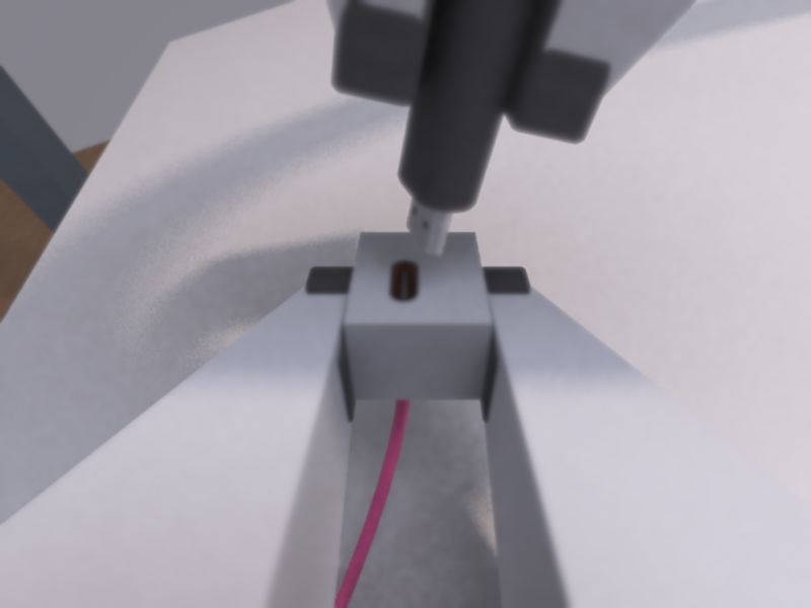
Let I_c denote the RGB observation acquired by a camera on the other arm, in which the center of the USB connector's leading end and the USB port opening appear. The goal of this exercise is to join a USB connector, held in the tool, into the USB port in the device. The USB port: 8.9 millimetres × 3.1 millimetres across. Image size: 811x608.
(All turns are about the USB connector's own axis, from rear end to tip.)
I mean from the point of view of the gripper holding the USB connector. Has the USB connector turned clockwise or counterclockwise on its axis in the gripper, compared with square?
Counterclockwise

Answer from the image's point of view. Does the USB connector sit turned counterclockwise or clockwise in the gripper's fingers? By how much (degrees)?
23 degrees counterclockwise

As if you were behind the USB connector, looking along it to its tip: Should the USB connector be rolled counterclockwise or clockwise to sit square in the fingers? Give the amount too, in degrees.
23 degrees clockwise

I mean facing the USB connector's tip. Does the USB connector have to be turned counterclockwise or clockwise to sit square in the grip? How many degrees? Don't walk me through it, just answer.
23 degrees counterclockwise
